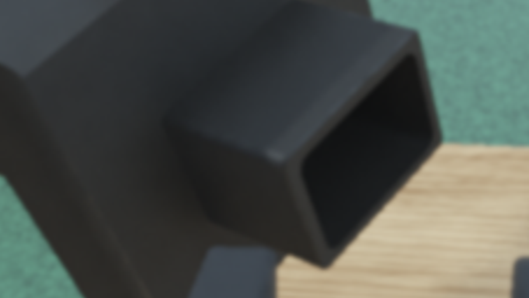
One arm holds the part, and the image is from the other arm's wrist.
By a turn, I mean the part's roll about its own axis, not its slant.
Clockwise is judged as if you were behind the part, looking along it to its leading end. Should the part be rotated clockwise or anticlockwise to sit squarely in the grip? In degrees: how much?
Anticlockwise, 18°
